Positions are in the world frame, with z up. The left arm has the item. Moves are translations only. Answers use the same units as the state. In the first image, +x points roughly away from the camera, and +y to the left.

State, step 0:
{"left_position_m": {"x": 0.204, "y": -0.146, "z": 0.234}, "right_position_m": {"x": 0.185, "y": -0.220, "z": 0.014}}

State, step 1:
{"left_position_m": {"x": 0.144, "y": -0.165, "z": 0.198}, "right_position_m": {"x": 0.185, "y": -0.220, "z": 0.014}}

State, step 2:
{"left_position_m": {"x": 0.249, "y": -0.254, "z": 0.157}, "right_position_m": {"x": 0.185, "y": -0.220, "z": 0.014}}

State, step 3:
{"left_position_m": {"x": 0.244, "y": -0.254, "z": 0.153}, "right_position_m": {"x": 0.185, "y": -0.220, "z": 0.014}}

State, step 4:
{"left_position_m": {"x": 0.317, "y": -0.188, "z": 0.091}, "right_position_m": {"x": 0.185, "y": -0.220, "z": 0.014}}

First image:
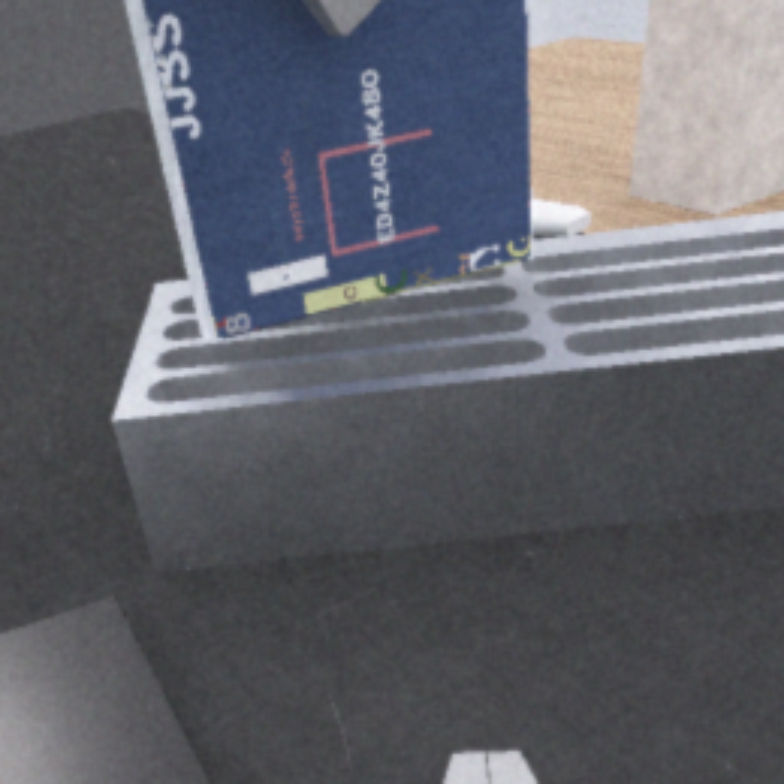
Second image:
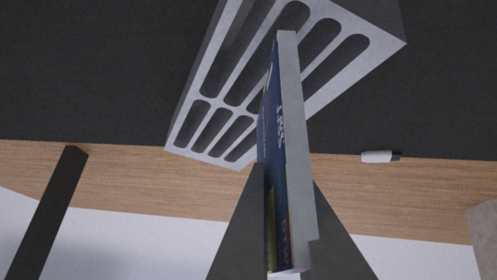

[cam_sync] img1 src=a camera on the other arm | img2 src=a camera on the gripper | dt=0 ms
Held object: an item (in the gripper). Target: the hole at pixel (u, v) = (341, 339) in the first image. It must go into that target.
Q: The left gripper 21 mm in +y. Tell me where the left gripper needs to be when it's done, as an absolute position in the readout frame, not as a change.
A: {"x": 0.317, "y": -0.167, "z": 0.091}
